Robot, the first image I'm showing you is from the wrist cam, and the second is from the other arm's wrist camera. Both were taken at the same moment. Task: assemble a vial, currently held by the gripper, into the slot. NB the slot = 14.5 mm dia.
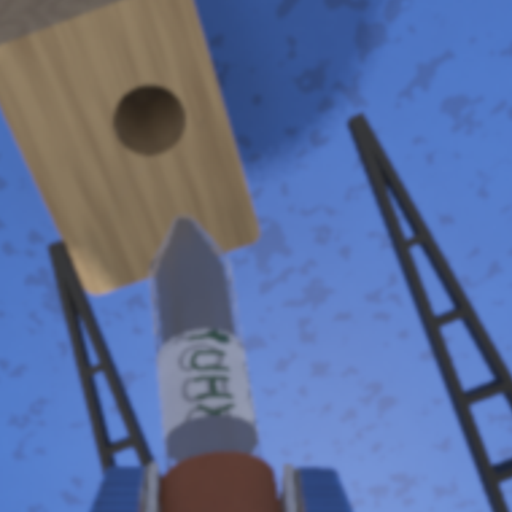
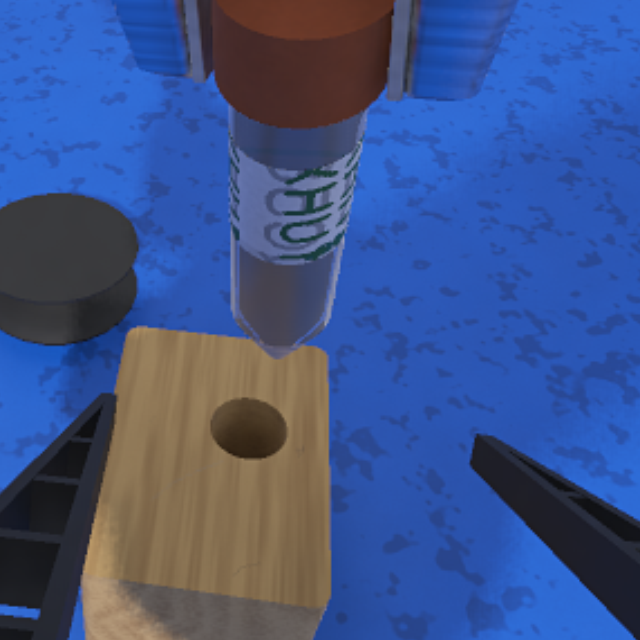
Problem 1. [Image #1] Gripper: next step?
Tilt the vial's rear end 4 degrees right and 14 degrees towards the camera, pivoting on its tip. Move the vial 2 mm left and 7 mm towards the camera. Then push it straight in.
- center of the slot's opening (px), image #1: (149,121)
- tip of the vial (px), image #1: (183,220)
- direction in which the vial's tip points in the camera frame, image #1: [-0.09, -0.81, 0.58]
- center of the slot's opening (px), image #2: (248,427)
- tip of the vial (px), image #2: (277,349)
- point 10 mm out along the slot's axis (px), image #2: (255,393)
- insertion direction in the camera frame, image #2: [0.00, 0.66, 0.75]
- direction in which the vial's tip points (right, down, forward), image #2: [0.12, 0.48, 0.87]
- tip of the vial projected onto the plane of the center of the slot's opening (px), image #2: (254,460)
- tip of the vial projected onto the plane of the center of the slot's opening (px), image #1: (167,151)
